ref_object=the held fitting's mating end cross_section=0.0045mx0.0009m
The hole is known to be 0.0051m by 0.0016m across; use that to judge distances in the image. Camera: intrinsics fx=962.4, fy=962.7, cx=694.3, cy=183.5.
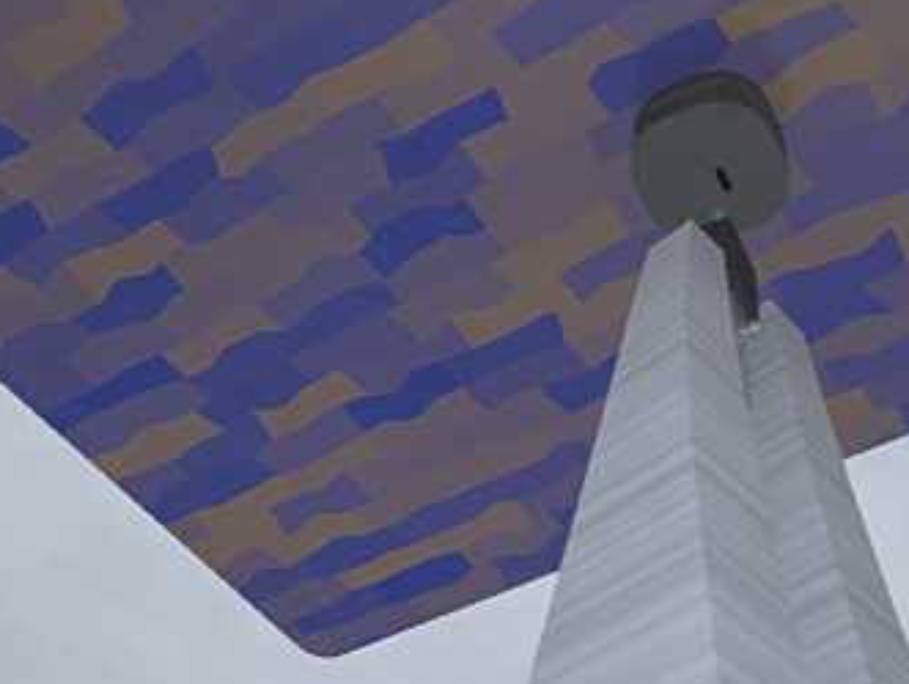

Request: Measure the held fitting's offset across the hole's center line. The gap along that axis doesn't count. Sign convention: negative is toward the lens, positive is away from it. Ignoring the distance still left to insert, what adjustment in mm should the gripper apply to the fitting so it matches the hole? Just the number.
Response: 2
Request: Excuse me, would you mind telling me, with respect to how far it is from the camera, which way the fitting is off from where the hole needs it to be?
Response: Too near the camera
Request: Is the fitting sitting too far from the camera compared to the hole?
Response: No
